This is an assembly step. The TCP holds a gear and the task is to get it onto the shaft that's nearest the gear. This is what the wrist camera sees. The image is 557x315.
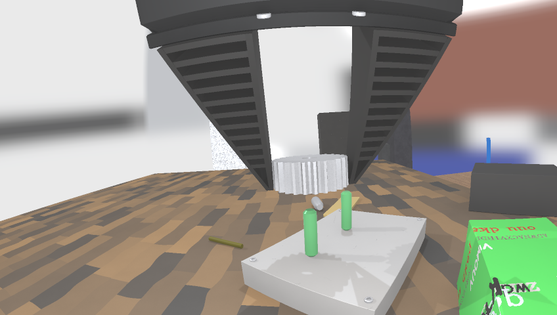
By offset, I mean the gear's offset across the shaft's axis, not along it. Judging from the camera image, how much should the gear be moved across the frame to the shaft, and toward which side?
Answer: 2 mm toward the left

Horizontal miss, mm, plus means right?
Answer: 2 mm
